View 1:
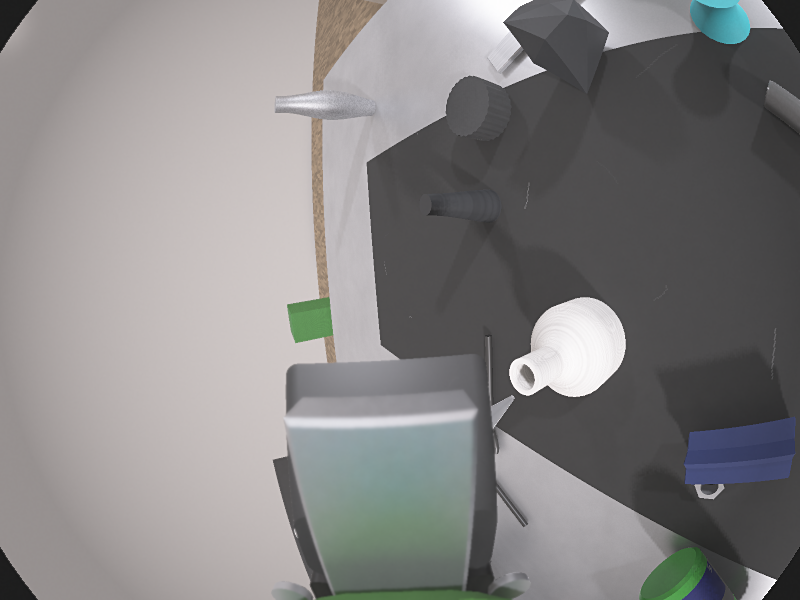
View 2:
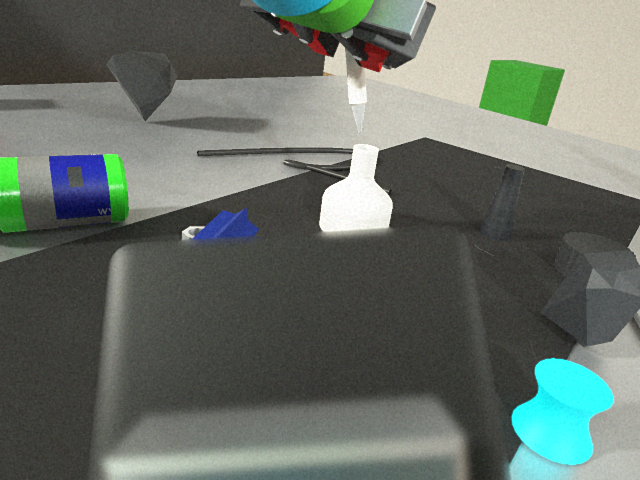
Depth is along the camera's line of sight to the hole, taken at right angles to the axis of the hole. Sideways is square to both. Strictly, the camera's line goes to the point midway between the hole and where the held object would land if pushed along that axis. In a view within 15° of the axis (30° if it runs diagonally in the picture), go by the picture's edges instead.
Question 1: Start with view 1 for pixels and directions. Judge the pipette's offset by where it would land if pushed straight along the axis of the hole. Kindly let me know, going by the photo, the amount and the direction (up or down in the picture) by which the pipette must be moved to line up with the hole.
Up, 4.4 mm

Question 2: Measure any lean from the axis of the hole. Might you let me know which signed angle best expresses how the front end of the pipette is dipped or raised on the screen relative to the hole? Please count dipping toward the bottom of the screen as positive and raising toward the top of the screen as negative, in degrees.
-11.7°

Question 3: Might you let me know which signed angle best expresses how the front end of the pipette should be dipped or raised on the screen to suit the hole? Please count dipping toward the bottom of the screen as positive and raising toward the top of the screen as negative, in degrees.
+11.7°
